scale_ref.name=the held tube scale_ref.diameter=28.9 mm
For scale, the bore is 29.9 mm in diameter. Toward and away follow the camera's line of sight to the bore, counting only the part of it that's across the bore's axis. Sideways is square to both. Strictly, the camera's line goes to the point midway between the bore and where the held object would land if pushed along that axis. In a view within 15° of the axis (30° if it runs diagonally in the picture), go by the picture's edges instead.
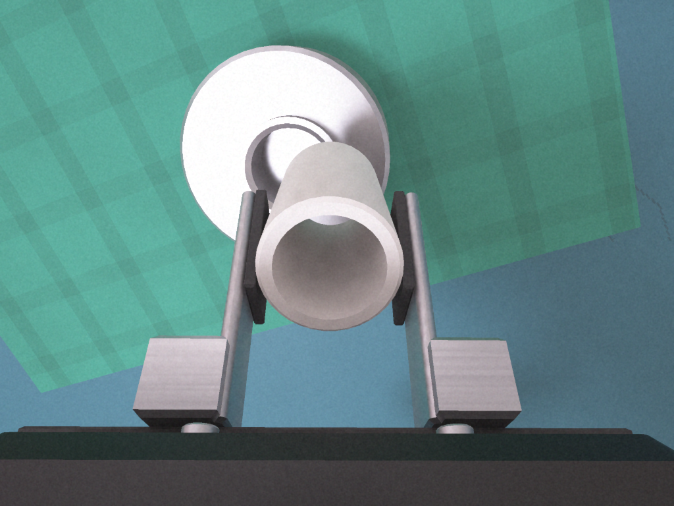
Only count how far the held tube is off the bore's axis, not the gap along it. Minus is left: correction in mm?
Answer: -14 mm
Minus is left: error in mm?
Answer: 14 mm
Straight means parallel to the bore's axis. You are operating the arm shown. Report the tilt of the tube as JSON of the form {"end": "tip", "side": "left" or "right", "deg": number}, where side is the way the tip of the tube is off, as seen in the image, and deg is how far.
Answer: {"end": "tip", "side": "left", "deg": 5}
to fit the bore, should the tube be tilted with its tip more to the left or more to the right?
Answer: right
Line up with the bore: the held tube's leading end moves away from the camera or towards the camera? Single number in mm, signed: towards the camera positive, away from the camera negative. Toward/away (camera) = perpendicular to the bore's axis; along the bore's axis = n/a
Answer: -11
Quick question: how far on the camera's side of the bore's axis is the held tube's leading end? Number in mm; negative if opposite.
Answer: 11
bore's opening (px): [290, 171]
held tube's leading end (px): [330, 190]
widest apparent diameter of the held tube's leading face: 96 px
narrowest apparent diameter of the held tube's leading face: 92 px
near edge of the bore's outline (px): [310, 135]
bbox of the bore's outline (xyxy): [249, 129, 330, 210]
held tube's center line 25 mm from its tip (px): [330, 217]
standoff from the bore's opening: 30 mm
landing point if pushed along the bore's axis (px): [339, 167]
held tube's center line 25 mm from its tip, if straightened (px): [320, 216]
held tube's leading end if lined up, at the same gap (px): [271, 194]
